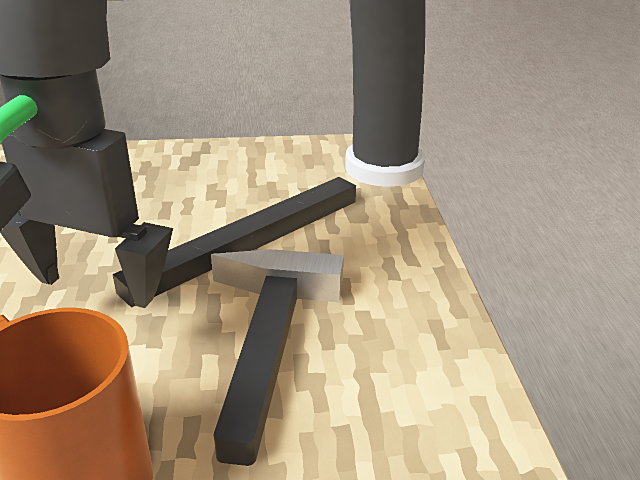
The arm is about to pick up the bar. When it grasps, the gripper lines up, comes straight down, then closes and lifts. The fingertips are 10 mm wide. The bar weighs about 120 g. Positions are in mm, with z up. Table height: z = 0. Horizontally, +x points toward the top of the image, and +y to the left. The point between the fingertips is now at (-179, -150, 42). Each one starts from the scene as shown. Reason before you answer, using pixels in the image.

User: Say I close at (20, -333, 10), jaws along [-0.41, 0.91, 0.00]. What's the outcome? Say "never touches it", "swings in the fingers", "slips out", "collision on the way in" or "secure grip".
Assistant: Open fingertips: (302, 206) and (366, 192)
Their height above the table: 10 mm
Way in: a finger hits the bar at (299, 196).
Answer: collision on the way in

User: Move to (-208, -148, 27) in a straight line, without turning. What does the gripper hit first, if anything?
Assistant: Path of the gripper's tip: (96, 291) to (86, 333)
Height above the table: 42 mm to 27 mm
Nothing is in the way.
Answer: Nothing
